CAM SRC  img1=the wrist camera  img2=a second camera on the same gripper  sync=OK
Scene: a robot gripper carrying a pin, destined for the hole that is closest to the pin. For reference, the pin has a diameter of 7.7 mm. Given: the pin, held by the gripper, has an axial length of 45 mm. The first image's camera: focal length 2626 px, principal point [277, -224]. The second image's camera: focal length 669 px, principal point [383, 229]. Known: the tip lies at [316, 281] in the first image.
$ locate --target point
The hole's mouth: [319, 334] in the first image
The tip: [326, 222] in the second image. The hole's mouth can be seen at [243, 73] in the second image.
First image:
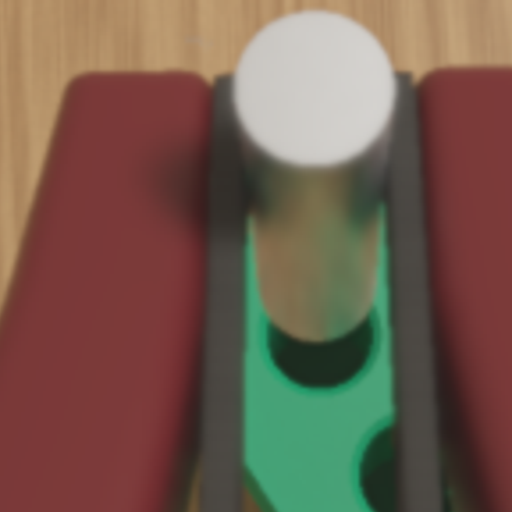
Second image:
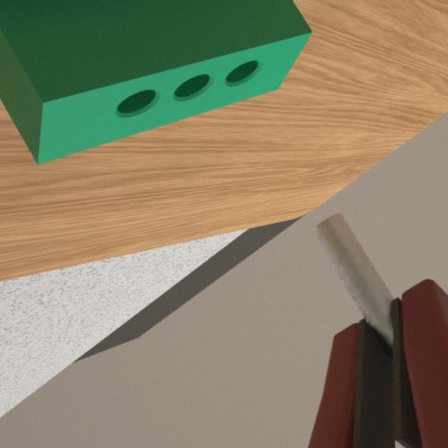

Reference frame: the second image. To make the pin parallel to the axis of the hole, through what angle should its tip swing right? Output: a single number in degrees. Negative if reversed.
-0.1
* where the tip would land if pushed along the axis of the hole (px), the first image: [319, 386]
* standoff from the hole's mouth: 40.2 mm
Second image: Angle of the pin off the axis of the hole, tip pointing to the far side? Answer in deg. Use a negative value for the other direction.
-0.2
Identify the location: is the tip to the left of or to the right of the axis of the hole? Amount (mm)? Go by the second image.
1.6 mm left
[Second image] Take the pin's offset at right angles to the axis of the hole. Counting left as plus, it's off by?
1.6 mm
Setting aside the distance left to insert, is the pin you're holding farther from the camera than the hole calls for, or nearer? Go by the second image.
Nearer
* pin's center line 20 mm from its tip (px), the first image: [315, 208]
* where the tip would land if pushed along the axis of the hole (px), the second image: [233, 71]
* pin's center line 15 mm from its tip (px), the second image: [362, 280]
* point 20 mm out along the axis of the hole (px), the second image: [287, 145]
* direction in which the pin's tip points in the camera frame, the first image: [0.02, 0.39, 0.92]
